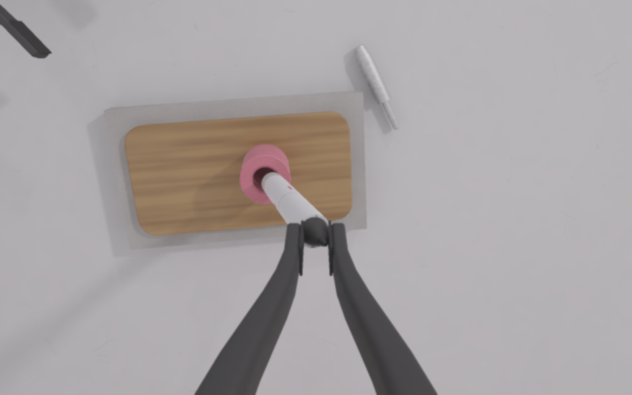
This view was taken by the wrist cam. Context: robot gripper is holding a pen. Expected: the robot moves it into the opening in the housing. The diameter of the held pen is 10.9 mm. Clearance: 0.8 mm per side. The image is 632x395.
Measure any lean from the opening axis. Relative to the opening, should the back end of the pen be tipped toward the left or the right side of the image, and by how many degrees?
Toward the left side, 7.9 degrees
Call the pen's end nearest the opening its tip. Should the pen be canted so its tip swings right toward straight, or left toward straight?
Right
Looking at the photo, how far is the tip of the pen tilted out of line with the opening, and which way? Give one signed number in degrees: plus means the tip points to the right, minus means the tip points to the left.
-7.9°
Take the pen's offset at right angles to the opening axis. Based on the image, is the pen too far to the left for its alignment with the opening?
No
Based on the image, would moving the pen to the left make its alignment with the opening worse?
No
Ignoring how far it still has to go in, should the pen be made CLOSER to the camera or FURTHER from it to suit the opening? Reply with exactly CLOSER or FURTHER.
CLOSER
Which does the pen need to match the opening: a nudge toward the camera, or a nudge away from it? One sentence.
It needs a nudge toward the camera.
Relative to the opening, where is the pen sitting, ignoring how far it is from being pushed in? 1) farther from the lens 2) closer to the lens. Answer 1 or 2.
1
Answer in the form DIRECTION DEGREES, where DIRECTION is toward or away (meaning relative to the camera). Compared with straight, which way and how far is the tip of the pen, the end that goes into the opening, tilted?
away 6.0
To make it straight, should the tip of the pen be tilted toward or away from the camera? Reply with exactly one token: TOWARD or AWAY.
TOWARD
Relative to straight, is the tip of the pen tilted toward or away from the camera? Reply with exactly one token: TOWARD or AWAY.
AWAY
